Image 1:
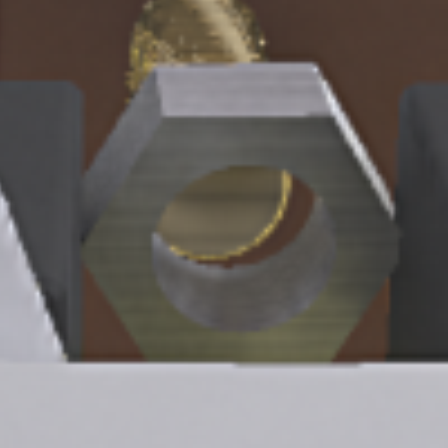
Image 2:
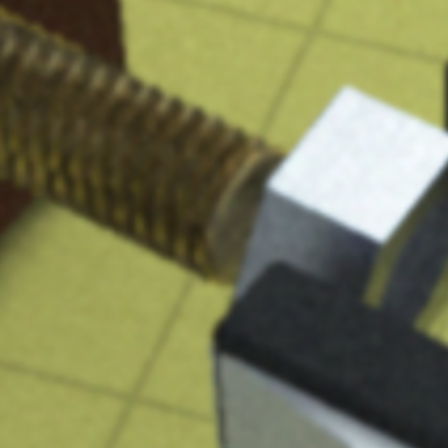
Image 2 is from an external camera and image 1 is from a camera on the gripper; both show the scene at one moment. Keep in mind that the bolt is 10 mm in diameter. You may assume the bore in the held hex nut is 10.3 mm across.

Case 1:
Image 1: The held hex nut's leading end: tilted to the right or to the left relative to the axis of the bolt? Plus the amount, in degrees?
Left, 3°

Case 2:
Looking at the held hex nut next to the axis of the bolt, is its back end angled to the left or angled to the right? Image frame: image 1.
Right

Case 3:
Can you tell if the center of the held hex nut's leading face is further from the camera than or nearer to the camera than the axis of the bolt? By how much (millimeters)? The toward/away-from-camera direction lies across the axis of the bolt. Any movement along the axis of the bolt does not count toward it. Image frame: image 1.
Nearer, 0.7 mm

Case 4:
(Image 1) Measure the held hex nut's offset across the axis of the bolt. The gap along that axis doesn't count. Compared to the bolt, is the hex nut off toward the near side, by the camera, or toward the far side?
Toward the near side, 0.7 mm.

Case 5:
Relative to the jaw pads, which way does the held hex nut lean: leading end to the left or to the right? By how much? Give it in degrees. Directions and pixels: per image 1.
Left, 3°

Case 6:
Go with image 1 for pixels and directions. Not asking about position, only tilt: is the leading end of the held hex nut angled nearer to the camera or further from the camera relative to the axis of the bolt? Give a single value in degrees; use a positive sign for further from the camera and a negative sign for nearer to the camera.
-4
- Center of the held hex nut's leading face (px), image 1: [230, 189]
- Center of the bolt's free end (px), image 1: [209, 186]
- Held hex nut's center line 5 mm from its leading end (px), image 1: [238, 224]
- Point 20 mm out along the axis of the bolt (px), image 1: [221, 318]
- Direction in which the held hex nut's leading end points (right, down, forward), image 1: [-0.06, -0.30, 0.95]
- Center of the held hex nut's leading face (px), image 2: [300, 217]
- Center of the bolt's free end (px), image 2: [254, 219]
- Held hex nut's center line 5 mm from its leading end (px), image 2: [369, 250]
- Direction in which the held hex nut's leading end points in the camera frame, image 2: [-0.83, -0.43, 0.36]
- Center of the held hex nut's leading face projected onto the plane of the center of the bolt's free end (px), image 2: [264, 199]
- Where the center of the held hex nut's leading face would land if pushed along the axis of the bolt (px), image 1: [228, 173]
